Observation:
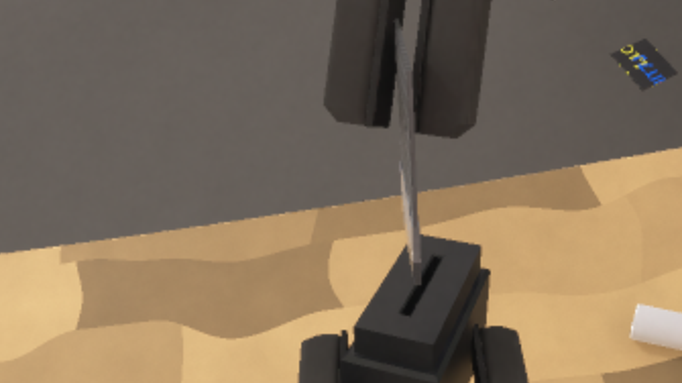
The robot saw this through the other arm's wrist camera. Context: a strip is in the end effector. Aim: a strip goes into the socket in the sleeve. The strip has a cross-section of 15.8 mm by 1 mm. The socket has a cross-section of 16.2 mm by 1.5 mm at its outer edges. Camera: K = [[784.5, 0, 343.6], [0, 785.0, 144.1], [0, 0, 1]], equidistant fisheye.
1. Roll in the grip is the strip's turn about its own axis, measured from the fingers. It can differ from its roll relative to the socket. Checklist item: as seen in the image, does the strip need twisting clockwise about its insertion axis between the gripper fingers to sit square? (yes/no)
Yes

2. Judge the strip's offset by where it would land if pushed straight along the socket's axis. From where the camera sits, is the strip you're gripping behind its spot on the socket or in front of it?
In front

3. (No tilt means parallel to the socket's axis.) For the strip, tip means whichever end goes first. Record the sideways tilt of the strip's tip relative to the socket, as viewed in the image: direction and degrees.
Right, 2.2°

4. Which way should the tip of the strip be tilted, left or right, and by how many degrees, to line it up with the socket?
Left, 2.2 degrees

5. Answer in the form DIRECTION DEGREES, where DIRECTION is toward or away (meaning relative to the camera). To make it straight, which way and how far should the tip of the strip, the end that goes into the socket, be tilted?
toward 6.1

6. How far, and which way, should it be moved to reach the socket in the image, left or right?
2 mm right

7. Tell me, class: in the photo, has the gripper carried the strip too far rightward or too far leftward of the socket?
It has carried it too far leftward.

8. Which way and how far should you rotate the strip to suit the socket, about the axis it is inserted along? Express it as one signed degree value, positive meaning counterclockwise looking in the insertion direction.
-24.8°
